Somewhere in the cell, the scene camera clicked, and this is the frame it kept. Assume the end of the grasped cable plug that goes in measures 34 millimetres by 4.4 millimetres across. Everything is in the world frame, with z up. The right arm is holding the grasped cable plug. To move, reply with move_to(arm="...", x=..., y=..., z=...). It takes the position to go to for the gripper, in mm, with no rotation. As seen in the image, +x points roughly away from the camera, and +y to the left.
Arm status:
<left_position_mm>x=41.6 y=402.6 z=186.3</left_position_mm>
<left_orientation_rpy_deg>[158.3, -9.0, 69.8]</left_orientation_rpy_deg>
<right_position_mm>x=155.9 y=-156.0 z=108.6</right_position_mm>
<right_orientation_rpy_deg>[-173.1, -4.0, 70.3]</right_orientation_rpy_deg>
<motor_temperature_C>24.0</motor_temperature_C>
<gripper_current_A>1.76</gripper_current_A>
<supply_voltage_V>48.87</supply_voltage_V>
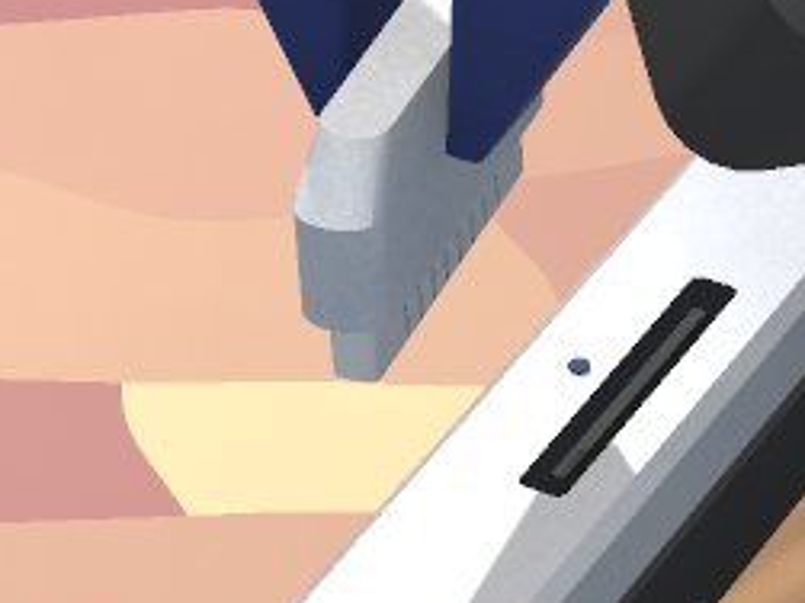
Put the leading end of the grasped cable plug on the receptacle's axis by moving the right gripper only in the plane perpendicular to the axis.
move_to(arm="right", x=159.7, y=-173.2, z=108.6)

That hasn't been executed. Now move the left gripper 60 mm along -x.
move_to(arm="left", x=-18.4, y=402.6, z=186.3)
